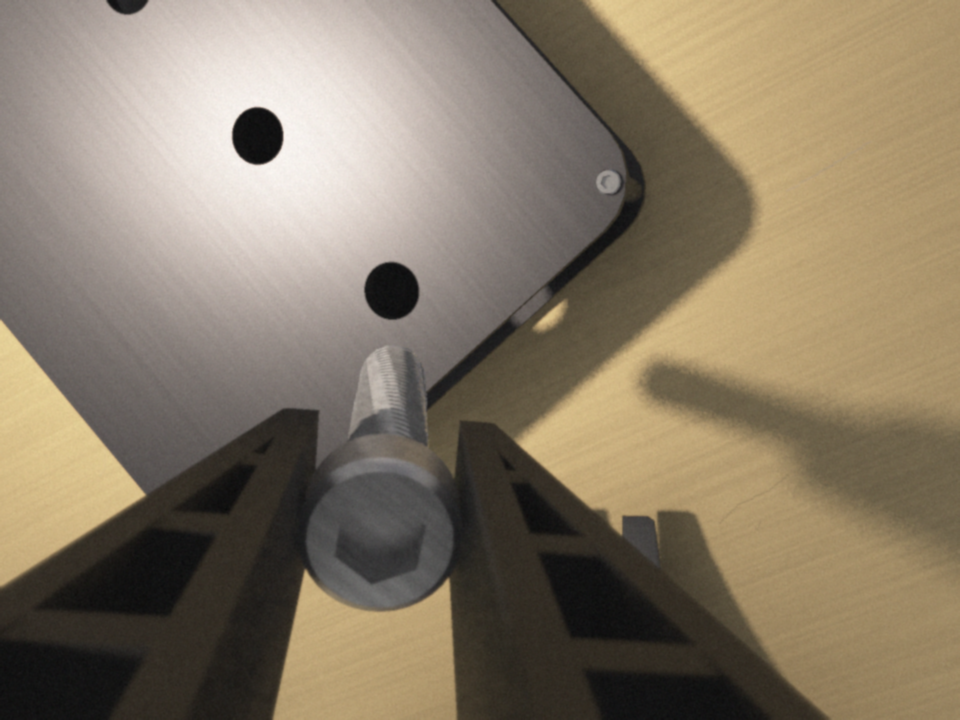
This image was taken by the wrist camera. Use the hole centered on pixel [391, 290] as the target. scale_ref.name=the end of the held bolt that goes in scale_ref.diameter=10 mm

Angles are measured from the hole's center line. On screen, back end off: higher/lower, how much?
Lower, 11°
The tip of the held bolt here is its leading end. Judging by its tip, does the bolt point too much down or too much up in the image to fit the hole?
up
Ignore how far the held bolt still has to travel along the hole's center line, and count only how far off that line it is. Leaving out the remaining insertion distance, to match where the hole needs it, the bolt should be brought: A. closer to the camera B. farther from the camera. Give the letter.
B
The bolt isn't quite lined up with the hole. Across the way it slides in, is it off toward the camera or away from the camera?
toward
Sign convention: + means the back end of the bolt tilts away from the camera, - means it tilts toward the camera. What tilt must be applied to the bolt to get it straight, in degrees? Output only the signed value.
+16
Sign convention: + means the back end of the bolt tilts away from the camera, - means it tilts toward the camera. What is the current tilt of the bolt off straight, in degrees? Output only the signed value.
-16
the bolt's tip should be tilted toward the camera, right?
yes
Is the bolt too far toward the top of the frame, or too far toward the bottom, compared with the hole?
Too far toward the bottom
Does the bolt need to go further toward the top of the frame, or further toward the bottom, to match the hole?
Further toward the top
